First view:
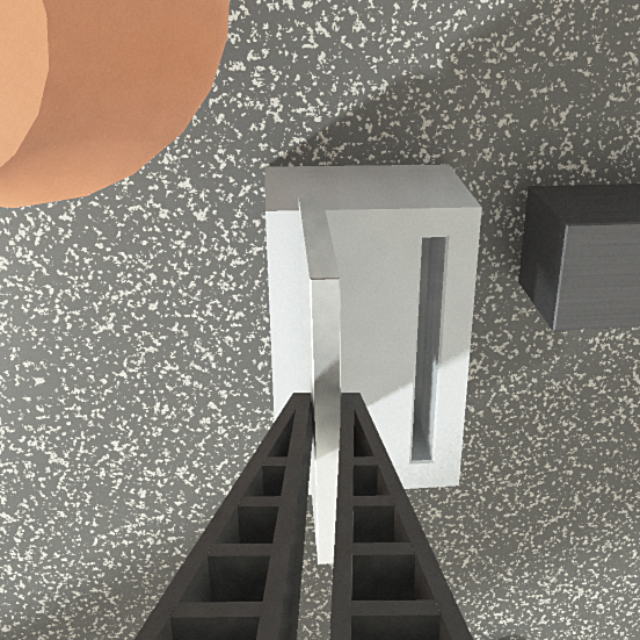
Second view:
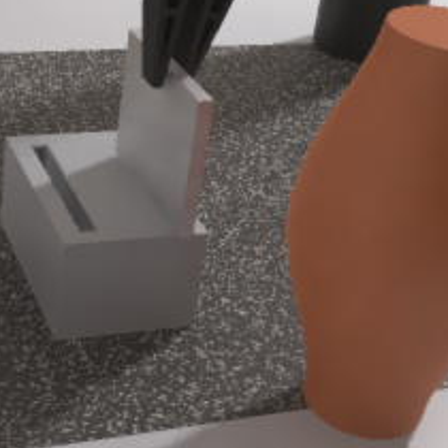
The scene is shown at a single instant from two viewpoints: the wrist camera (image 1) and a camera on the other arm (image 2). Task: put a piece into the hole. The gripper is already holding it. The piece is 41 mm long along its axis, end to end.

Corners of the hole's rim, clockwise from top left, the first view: [422, 238], [446, 237], [432, 461], [411, 462]
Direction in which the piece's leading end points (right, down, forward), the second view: [-0.09, 0.87, 0.48]
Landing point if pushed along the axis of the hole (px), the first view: [313, 319]
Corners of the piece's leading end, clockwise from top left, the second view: [115, 152], [128, 151], [193, 237], [178, 238]

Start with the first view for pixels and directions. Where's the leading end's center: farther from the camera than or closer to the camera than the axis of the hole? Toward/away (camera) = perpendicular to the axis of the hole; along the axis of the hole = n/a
Closer

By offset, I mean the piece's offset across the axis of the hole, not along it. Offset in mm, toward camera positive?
15.7 mm

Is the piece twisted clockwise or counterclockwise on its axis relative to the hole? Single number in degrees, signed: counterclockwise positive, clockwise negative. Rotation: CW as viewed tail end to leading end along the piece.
0.6
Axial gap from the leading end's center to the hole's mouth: 1.1 mm
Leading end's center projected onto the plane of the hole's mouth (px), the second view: [151, 195]
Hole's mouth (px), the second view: [62, 185]

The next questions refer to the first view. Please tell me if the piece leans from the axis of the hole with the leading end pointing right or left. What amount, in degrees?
0.0°
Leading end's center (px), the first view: [313, 321]
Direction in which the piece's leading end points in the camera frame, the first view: [-0.13, -0.45, 0.88]
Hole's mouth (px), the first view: [427, 357]
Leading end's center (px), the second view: [151, 192]
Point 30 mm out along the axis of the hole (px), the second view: [70, 91]
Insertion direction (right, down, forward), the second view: [-0.09, 0.87, 0.48]
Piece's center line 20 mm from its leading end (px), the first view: [319, 369]

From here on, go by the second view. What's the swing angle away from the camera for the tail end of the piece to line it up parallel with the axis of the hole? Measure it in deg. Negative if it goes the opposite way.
0.1
